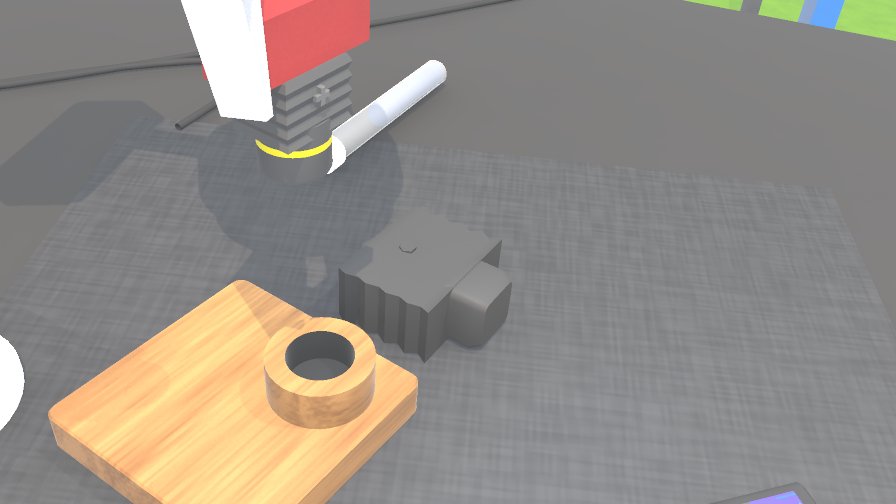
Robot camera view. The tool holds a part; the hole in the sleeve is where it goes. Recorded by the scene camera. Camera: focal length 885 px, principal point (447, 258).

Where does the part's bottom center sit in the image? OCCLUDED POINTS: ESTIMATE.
(295, 164)
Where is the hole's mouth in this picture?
(320, 355)
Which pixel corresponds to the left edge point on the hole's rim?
(284, 356)
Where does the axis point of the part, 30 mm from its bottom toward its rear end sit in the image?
(290, 46)
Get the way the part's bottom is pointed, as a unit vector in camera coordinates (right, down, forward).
[-0.07, 0.78, 0.62]
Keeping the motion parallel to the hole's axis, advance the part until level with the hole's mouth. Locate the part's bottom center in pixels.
(304, 363)
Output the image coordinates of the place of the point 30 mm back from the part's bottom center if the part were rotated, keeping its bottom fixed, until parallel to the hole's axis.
(290, 46)
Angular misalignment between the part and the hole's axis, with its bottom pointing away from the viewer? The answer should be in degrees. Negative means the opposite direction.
0.0
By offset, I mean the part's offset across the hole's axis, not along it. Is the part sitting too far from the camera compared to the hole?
No
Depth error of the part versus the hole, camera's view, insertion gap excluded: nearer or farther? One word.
nearer
